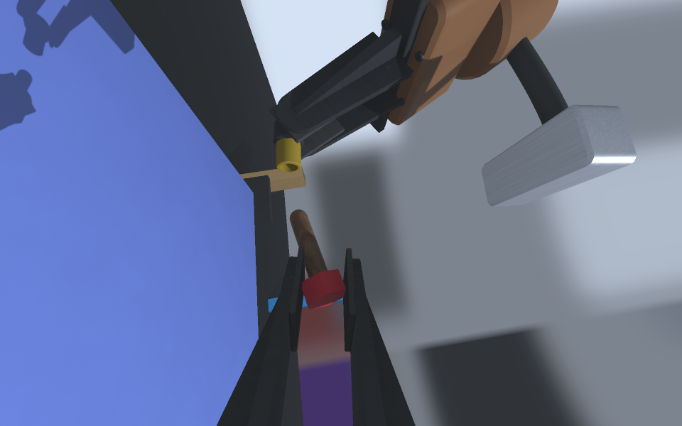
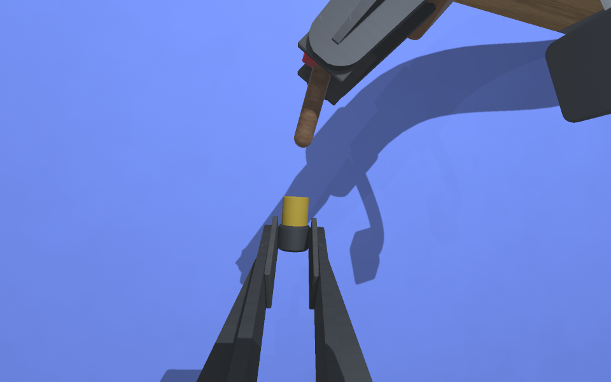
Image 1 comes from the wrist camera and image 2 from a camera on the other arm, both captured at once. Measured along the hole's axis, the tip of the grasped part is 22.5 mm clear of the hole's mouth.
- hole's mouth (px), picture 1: [288, 167]
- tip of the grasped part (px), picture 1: [296, 211]
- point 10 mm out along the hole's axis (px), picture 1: [289, 187]
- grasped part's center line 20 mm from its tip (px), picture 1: [309, 249]
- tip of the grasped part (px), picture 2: [300, 147]
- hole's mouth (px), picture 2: [295, 196]
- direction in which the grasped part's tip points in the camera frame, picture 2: [-0.28, 0.92, 0.26]
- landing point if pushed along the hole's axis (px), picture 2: [298, 197]
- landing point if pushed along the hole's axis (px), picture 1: [295, 166]
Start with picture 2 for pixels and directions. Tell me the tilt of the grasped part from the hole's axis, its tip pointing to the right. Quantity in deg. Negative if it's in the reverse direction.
-12.7
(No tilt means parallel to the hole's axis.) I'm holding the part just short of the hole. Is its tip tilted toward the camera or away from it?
Away from the camera.
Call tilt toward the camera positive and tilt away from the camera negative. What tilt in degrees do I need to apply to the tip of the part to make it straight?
+16.6°
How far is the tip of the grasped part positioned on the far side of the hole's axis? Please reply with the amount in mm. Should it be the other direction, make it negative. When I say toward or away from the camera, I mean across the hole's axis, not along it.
-3.1
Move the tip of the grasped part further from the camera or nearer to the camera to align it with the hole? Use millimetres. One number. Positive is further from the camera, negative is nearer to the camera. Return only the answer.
3.1
